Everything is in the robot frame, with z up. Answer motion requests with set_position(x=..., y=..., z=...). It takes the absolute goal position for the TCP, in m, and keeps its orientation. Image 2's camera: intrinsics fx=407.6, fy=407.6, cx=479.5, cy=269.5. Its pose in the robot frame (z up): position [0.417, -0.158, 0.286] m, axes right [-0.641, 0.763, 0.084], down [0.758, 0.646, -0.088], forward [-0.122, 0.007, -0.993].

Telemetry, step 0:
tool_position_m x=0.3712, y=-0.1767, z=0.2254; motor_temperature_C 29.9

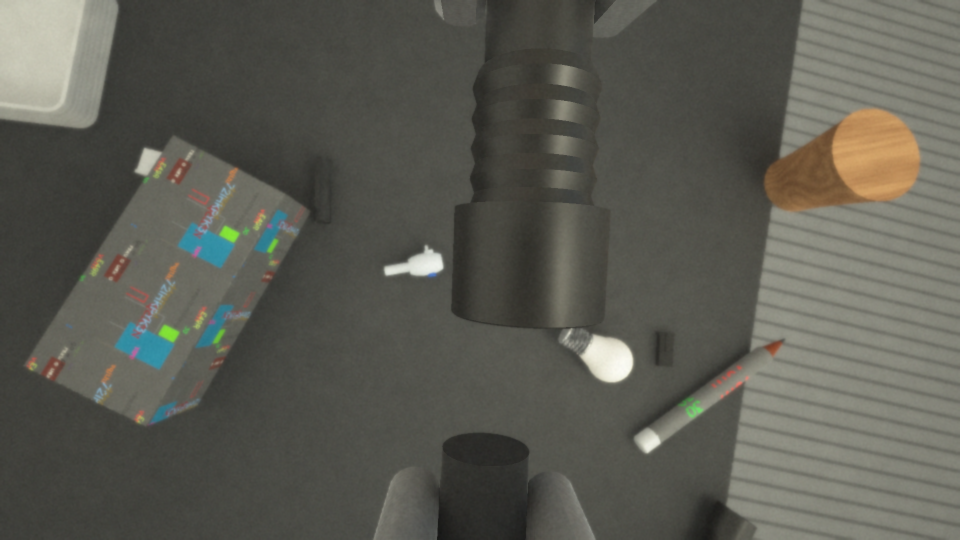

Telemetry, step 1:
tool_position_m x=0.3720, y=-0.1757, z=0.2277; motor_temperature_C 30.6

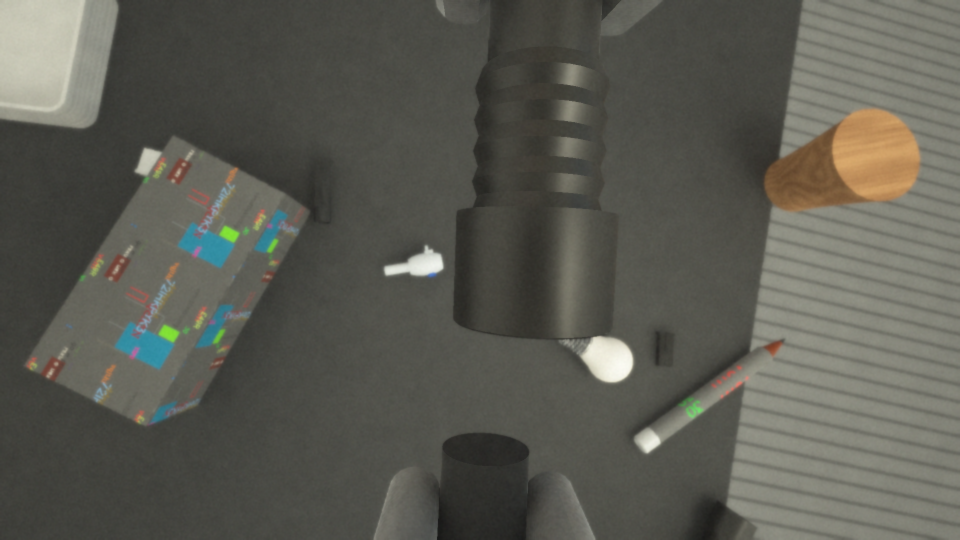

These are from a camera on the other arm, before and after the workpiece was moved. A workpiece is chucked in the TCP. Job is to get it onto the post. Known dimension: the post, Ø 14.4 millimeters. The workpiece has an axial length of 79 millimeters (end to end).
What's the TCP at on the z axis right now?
0.2277 m
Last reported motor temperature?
30.6 C
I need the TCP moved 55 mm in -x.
set_position(x=0.3170, y=-0.1757, z=0.2277)
